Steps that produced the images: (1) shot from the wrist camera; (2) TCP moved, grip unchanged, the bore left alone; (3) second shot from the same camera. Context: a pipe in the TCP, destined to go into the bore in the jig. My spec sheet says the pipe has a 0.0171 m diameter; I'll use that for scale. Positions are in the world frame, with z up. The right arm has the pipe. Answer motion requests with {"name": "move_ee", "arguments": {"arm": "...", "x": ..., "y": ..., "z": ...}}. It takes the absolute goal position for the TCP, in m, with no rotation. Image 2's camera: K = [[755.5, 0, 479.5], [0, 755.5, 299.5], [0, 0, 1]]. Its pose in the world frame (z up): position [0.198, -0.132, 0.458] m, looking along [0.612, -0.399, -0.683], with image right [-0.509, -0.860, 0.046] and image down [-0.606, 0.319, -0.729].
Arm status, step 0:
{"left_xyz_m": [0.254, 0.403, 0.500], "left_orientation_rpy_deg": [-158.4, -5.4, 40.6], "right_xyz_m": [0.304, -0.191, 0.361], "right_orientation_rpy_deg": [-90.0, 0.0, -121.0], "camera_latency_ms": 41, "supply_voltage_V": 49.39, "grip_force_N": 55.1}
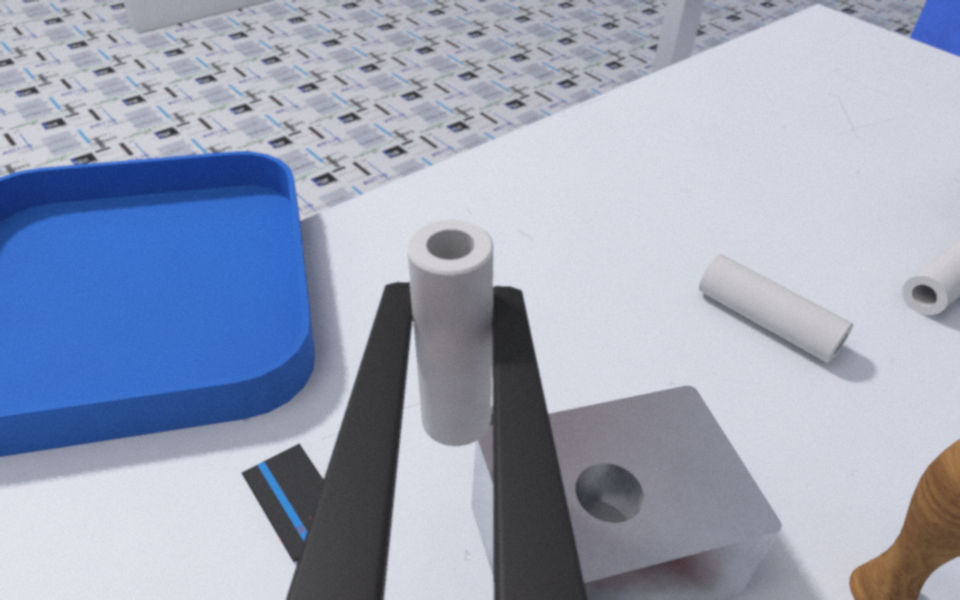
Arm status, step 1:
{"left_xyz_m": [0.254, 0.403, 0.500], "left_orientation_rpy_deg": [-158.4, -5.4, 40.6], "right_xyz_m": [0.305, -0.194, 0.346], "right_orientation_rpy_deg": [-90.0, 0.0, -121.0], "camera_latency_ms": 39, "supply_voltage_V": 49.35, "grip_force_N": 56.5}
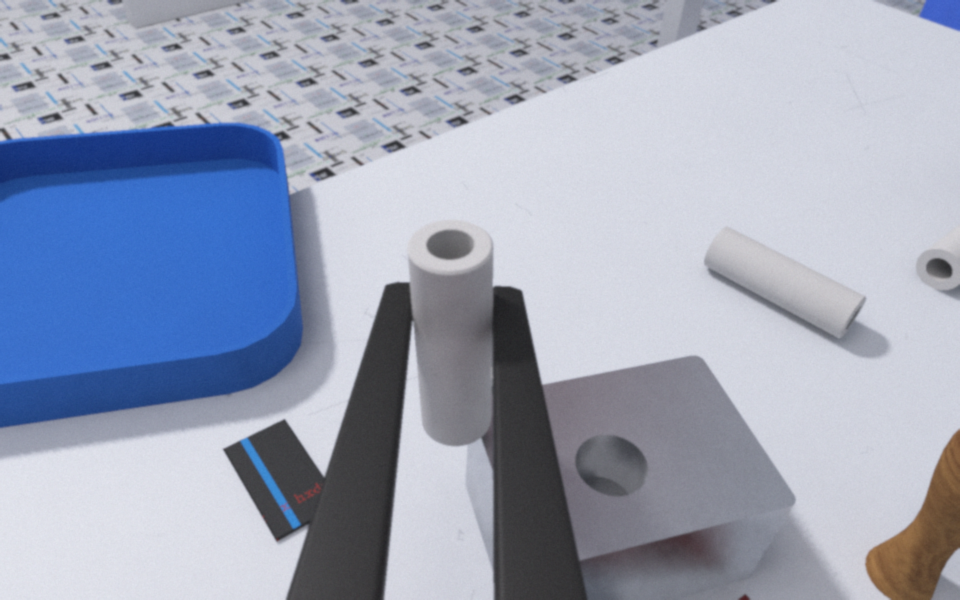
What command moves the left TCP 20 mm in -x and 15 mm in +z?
{"name": "move_ee", "arguments": {"arm": "left", "x": 0.234, "y": 0.403, "z": 0.515}}
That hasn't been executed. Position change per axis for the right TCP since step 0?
[0.001, -0.003, -0.015]
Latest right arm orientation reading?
[-90.0, 0.0, -121.0]
